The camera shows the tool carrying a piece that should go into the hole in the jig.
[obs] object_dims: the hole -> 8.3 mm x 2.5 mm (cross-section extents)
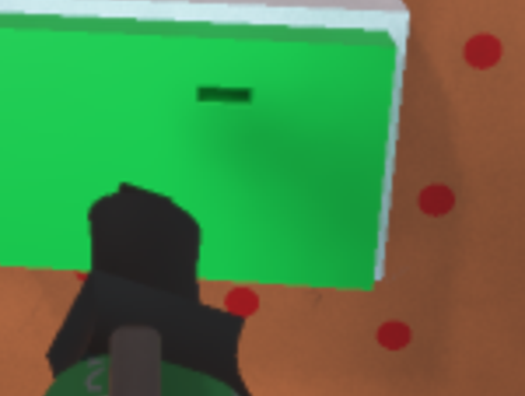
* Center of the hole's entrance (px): (224,96)
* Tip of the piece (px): (145,193)
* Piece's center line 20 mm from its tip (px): (144,318)
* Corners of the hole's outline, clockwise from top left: (198,87), (250,90), (250,105), (198,102)
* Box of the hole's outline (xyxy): [198, 87, 250, 105]
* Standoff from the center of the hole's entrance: 30.4 mm
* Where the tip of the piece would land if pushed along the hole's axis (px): (159,95)
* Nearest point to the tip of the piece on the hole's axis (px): (226,195)
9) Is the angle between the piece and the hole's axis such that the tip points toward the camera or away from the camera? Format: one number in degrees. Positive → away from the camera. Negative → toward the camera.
-10
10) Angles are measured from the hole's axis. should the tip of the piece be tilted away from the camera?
yes
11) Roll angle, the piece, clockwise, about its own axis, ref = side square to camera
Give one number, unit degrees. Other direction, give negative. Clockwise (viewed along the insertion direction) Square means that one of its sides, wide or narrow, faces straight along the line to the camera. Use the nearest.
23
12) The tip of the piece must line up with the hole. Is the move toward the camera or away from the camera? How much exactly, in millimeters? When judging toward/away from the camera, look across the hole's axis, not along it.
Toward, 0.6 mm
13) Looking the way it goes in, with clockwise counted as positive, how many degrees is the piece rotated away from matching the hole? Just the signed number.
+22
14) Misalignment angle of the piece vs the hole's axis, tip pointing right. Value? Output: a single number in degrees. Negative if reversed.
-4
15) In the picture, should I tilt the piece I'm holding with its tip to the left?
No
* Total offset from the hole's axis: 10.4 mm
